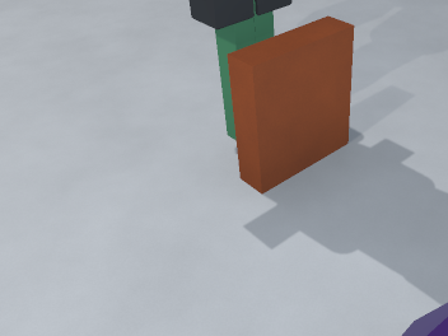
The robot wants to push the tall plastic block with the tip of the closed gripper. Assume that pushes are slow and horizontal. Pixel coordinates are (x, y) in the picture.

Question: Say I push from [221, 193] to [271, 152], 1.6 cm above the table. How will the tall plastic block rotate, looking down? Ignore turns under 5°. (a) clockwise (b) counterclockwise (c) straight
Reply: c

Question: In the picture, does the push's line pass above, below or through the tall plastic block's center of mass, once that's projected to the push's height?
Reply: Through it

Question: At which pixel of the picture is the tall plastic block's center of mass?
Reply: [295, 104]

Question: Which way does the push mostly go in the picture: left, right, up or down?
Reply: right
